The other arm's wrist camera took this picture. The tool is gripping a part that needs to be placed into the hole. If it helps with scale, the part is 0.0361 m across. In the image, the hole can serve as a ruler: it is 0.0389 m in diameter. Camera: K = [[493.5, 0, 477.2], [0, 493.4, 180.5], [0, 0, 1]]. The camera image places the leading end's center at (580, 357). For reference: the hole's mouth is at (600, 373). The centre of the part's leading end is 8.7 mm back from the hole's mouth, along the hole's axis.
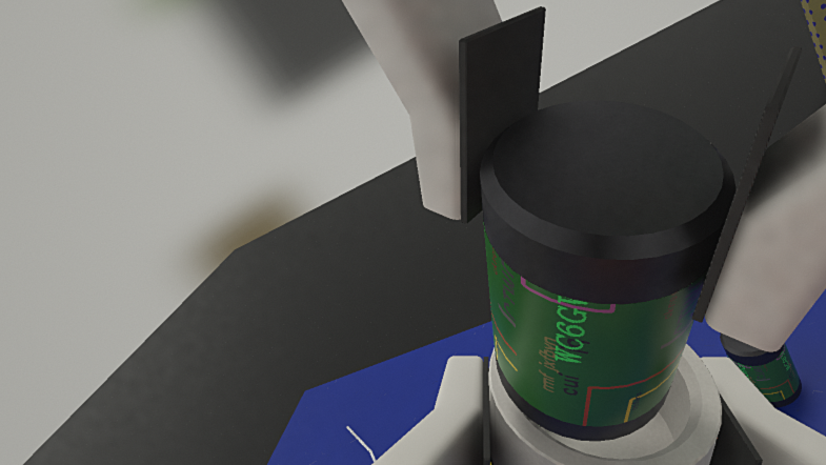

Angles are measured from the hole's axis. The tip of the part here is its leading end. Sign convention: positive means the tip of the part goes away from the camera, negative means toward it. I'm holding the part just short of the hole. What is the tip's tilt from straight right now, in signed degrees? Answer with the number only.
15
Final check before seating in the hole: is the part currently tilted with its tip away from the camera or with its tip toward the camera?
It is tilted with its tip 15° away from the camera.
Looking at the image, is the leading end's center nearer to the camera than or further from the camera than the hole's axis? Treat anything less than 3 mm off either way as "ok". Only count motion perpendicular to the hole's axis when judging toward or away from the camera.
nearer
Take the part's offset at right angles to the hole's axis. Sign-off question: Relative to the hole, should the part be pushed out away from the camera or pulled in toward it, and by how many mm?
Out away from the camera, 5.4 mm
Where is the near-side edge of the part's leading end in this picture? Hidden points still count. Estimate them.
(569, 432)
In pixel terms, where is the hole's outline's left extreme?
(516, 355)
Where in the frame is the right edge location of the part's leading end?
(659, 374)
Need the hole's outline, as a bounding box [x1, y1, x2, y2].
[514, 316, 691, 451]
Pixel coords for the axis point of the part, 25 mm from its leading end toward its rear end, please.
(588, 281)
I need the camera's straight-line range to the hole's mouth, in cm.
12.3 cm
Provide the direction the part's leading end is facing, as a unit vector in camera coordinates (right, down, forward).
[0.07, 0.77, 0.63]
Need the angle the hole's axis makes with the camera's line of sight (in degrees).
45
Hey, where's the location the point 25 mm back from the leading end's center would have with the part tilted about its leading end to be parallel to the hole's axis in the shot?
(591, 258)
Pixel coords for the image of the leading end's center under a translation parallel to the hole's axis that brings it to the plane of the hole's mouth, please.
(577, 387)
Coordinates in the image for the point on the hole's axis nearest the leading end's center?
(604, 344)
